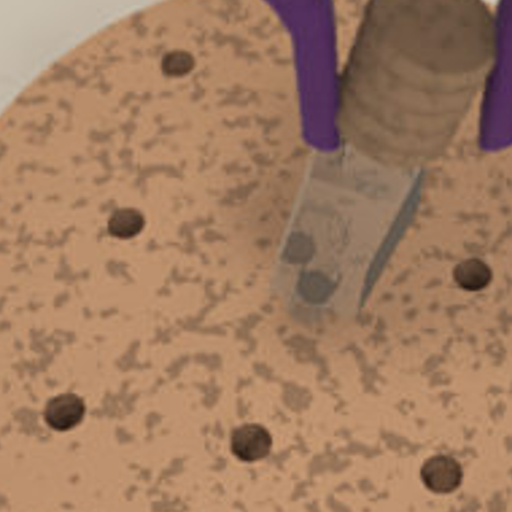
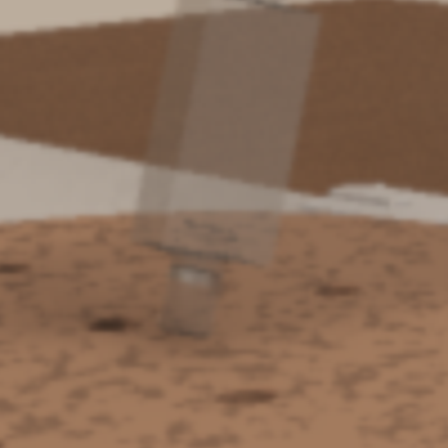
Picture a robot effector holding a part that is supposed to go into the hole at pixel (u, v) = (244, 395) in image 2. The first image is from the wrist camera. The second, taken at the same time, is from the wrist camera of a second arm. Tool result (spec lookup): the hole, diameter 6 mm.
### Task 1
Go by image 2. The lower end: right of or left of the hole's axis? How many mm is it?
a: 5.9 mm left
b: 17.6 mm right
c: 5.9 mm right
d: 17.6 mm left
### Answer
a
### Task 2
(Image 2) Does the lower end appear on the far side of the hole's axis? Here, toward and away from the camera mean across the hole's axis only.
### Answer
Yes
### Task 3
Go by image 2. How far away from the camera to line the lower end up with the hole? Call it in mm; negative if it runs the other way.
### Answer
-21.1
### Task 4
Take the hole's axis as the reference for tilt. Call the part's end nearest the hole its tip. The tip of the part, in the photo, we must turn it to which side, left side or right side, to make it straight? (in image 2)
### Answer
right
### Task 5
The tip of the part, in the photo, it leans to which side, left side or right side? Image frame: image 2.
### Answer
left
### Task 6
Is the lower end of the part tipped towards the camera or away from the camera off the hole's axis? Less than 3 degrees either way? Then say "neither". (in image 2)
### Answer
Towards
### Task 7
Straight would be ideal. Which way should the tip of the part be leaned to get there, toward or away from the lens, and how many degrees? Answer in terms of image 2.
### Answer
Away from the lens, 9.3°
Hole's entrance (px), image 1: x=250, y=441
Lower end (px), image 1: x=304, y=309
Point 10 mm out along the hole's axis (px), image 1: x=241, y=415
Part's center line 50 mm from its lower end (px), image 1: x=403, y=92
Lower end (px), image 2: x=184, y=333
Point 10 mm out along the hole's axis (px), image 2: x=242, y=296
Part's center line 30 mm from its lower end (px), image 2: x=239, y=59
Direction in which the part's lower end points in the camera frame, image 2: [-0.20, 0.98, -0.01]
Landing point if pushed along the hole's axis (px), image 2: x=184, y=341
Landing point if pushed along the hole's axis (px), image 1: x=305, y=312
